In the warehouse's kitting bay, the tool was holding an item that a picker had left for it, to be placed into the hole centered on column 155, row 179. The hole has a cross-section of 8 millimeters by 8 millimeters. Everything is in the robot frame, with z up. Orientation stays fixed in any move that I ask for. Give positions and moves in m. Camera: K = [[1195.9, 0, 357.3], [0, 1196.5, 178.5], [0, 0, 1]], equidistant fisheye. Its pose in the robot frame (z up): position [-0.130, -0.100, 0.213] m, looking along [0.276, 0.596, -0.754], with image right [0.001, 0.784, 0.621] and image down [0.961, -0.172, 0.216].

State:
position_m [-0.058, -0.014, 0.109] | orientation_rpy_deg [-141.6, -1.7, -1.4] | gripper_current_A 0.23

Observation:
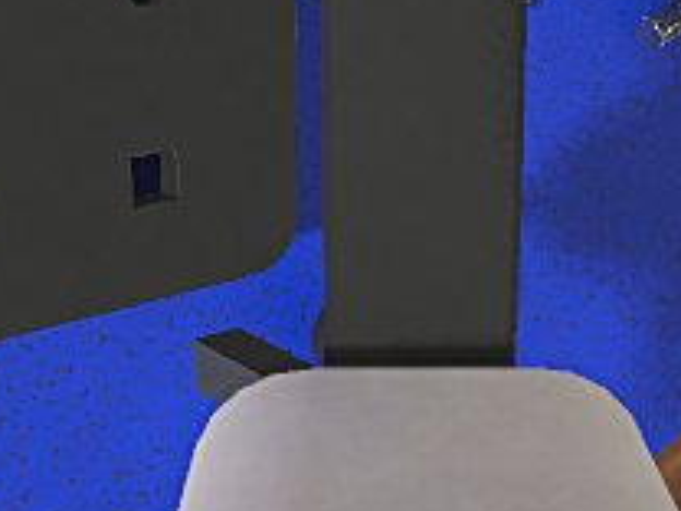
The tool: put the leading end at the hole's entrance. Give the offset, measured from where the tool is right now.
[-0.022, 0.003, -0.022]

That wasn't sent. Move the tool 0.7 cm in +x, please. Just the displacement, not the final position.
[0.007, 0.000, 0.000]
